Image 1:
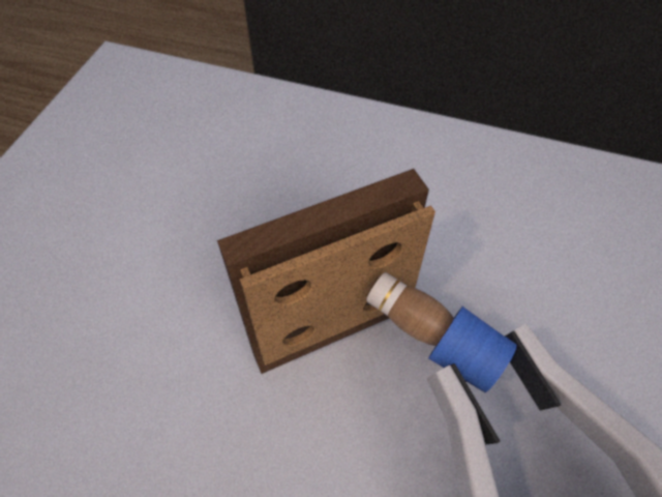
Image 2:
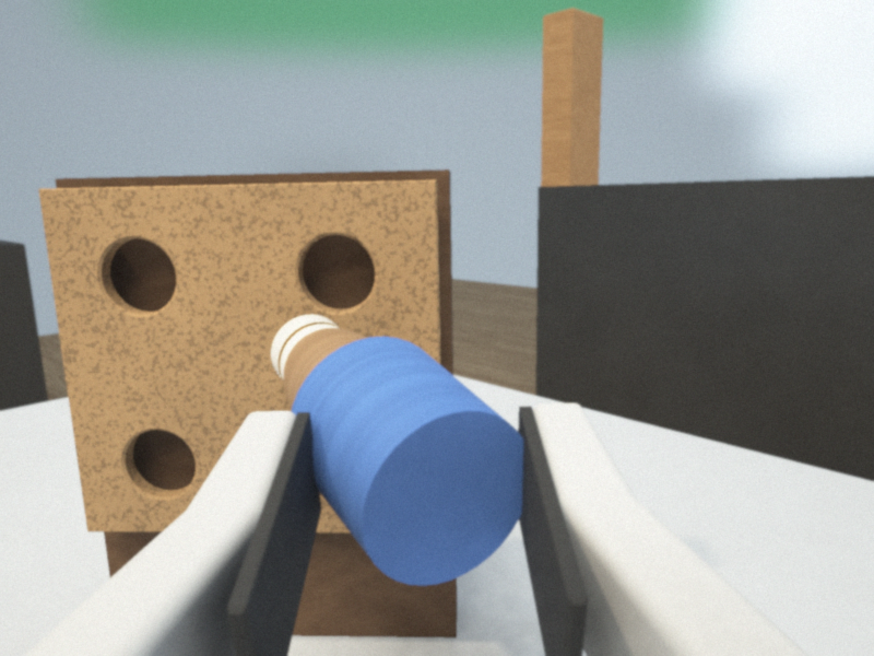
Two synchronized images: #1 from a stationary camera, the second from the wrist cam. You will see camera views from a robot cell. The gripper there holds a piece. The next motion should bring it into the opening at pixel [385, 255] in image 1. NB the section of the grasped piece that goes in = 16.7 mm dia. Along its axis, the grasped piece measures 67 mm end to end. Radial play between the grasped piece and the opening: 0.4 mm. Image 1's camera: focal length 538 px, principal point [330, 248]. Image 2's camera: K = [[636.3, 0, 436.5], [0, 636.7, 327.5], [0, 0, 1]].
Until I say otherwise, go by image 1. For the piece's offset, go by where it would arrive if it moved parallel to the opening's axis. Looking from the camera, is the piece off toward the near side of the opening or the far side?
Far side
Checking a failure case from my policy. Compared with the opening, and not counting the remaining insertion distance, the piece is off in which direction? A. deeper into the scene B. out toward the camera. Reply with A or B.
A
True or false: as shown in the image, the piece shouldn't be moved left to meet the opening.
True
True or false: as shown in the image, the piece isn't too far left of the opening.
False
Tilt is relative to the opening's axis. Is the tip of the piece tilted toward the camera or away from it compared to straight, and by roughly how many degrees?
Toward the camera, 17°
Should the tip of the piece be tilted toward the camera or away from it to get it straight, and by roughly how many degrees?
Away from the camera, 17°
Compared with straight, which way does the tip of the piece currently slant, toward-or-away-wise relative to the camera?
Toward the camera
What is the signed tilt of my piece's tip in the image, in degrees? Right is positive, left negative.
-26°
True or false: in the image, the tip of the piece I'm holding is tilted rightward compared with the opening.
False
